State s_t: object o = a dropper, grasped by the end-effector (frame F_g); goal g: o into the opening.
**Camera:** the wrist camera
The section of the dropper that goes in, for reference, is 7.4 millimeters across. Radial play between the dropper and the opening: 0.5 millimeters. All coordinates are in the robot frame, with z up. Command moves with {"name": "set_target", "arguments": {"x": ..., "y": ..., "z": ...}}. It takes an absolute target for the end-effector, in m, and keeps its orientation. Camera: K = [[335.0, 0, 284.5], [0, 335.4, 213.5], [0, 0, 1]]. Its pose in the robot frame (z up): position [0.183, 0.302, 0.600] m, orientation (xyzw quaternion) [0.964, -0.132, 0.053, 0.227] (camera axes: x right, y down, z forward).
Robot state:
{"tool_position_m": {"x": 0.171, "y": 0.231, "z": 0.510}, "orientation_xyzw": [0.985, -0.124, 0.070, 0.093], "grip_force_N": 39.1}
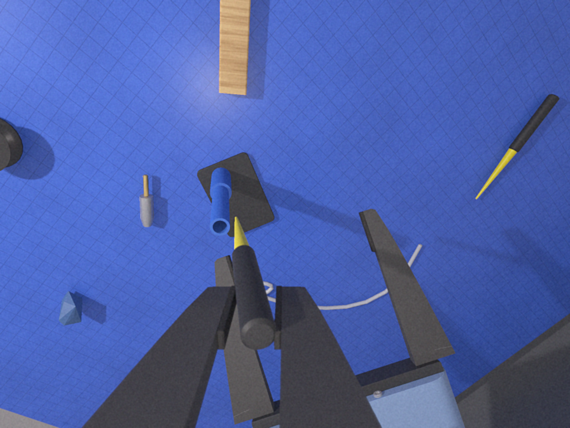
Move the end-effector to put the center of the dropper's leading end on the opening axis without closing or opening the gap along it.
{"name": "set_target", "arguments": {"x": 0.159, "y": 0.224, "z": 0.510}}
